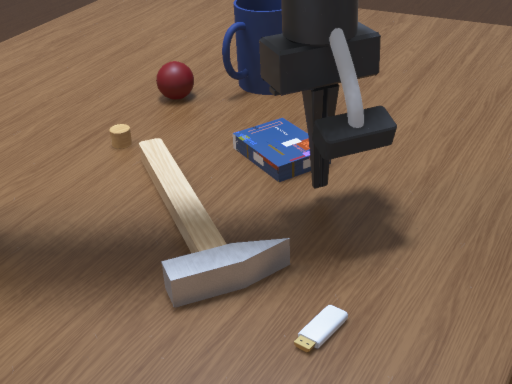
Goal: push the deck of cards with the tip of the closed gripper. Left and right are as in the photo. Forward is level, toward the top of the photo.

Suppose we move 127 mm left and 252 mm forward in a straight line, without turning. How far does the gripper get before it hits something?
About 46 mm
